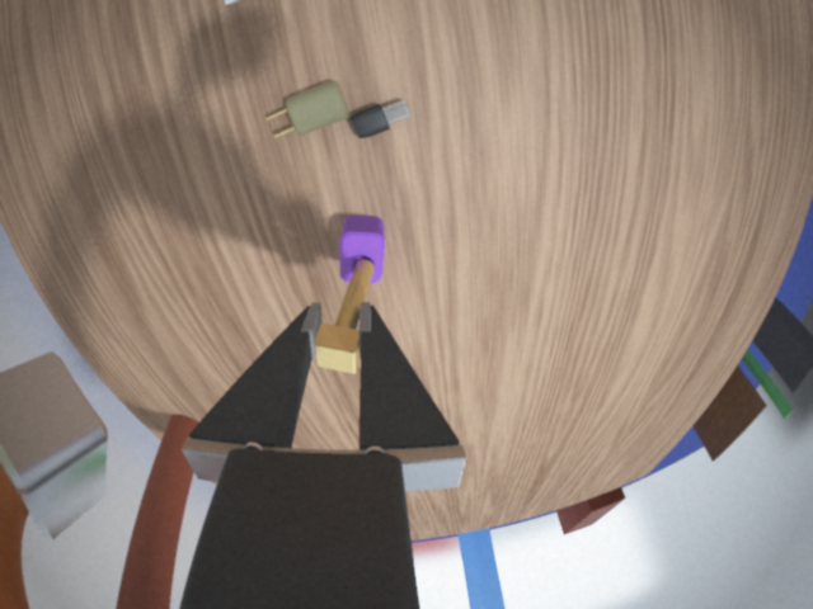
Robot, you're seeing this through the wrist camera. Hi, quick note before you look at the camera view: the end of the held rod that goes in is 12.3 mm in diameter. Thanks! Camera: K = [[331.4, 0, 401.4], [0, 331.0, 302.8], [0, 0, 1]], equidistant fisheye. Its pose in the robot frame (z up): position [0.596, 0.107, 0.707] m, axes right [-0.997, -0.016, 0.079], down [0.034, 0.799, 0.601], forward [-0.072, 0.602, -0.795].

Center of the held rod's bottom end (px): x=365, y=266
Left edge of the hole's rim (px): x=352, y=265

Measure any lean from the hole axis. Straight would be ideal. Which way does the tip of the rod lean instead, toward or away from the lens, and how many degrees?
Toward the lens, 11°

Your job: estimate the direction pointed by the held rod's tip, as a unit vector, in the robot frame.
[-0.21, -0.18, -0.96]
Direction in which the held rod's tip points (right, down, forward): [0.14, -0.73, 0.67]

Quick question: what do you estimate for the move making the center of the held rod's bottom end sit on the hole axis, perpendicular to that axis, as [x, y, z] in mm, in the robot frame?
[1.7, 2.1, 0.0]
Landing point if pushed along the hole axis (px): x=365, y=262

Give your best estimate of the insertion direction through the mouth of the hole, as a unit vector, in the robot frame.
[0.00, 0.00, -1.00]

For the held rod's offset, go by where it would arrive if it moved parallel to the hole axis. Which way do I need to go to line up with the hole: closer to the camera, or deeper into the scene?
Deeper into the scene.
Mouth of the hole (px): x=362, y=265

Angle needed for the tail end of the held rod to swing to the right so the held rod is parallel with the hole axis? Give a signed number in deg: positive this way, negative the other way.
12

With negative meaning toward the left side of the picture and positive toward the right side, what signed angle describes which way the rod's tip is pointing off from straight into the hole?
+12°
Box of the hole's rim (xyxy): [352, 256, 373, 274]
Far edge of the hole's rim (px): x=362, y=274
